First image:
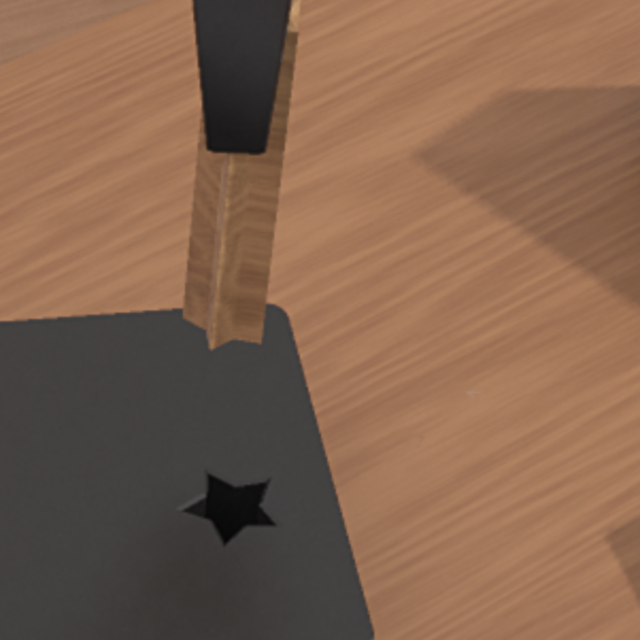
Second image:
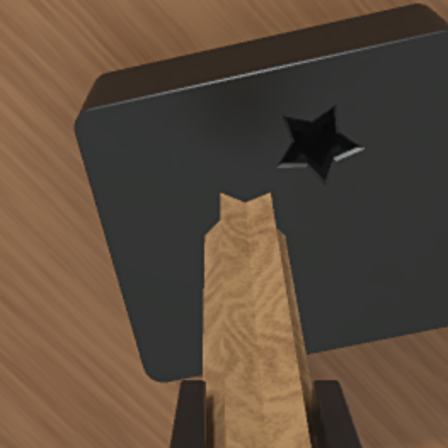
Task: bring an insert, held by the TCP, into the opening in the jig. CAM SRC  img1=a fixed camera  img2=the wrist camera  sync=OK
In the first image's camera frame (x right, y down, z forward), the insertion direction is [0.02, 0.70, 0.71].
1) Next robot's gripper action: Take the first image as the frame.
Turn the insert 13° counterclockwise, as seen from its back end. Shift the insert 5 mm right and 21 mm to the near side. Then guide it straight in.
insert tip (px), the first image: x=226, y=321
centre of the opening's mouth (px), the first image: x=231, y=504
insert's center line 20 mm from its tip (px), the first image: x=233, y=256
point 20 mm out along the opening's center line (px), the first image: x=238, y=444
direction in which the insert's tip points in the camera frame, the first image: [0.01, 0.70, 0.72]
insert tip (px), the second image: x=245, y=224
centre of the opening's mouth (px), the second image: x=317, y=145
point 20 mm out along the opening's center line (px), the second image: x=326, y=174
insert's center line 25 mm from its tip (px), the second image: x=249, y=281
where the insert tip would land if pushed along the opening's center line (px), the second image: x=241, y=161
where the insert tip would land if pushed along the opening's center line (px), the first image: x=215, y=435
